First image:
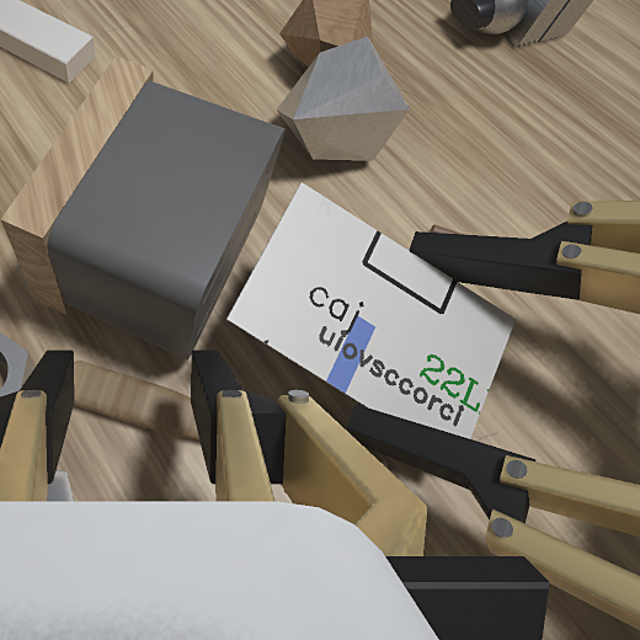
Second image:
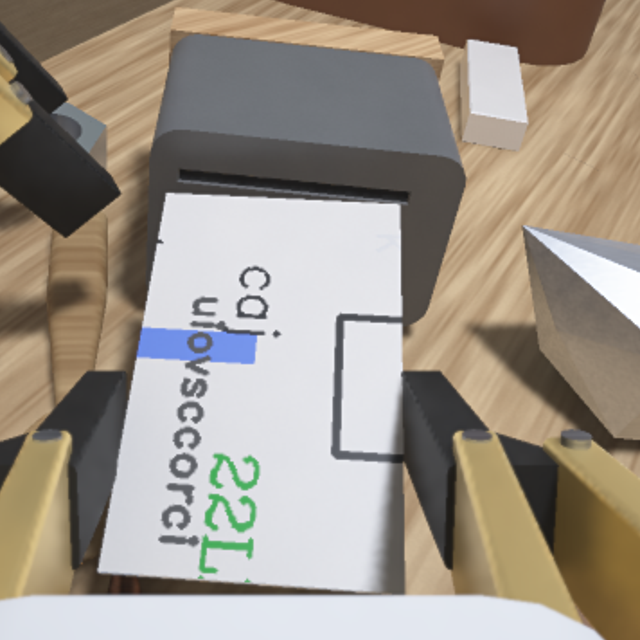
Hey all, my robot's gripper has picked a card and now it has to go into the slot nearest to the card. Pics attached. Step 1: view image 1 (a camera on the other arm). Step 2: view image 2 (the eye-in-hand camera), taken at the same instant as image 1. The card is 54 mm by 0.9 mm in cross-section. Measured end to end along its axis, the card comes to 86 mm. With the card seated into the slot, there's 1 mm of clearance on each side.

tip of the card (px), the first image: (265, 248)
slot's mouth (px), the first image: (237, 232)
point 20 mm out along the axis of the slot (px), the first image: (295, 256)
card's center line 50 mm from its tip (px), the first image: (395, 330)
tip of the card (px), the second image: (282, 199)
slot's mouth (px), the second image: (294, 186)
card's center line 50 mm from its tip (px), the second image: (265, 396)
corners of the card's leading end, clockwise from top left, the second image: (172, 192), (394, 203), (393, 205), (172, 195)
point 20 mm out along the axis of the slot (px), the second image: (295, 237)
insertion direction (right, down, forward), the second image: [0.01, -0.62, 0.78]
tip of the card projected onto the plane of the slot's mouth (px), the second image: (282, 174)
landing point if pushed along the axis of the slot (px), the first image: (235, 235)
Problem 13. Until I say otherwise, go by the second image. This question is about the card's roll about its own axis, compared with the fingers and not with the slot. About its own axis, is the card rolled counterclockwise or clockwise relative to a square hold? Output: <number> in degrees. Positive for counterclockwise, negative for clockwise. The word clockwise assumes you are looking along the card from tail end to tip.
1
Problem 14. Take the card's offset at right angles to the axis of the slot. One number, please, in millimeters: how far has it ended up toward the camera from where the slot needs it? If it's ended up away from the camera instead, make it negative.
+3.7 mm
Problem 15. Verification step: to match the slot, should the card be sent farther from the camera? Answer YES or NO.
YES
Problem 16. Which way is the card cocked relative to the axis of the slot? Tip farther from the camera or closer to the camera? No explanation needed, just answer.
closer
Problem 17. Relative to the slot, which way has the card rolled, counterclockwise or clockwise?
counterclockwise
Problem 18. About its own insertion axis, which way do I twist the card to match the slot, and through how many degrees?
Clockwise, through 7 degrees.
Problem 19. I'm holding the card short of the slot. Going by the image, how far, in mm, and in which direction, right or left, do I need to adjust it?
2.9 mm, right
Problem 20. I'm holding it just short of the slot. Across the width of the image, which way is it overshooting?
To the left.
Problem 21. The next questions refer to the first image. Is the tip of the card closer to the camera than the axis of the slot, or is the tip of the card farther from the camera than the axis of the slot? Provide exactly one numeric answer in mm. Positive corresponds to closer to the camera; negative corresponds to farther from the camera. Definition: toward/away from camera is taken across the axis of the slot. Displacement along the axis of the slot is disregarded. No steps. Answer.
4.5
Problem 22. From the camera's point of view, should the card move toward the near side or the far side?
Toward the far side.
